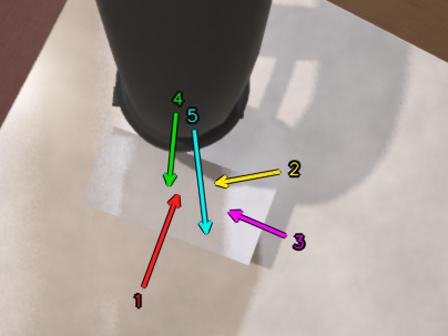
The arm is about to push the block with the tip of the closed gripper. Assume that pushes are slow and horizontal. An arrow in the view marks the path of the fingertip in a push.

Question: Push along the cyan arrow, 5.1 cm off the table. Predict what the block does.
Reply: It slides, and turns clockwise by about 35° (seen from above).
